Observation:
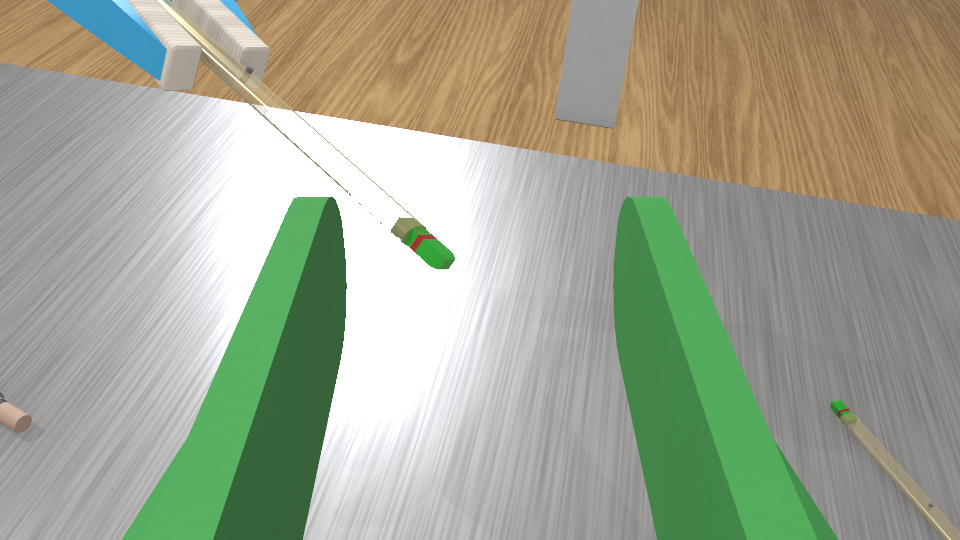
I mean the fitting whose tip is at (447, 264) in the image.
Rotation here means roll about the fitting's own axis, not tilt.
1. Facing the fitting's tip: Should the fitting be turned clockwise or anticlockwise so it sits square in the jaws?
anticlockwise

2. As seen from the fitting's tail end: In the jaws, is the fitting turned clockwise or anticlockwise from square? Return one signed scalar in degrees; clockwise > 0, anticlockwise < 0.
-17

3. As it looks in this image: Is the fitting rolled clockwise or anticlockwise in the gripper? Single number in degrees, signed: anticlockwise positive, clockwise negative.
-17

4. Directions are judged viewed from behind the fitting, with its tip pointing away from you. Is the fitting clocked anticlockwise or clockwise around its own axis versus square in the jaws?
anticlockwise
